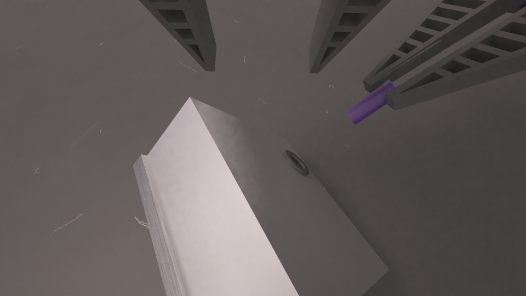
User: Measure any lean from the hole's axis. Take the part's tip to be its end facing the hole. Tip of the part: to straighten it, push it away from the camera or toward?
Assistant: Toward
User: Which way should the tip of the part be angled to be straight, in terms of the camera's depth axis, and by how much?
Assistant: Toward the camera, 11°
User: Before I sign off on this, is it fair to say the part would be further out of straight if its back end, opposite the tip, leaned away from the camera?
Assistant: No
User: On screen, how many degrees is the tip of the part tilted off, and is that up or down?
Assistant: 10°, up
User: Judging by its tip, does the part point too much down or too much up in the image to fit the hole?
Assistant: up
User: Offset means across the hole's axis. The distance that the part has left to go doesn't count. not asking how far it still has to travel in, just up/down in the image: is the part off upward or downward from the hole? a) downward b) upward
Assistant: a
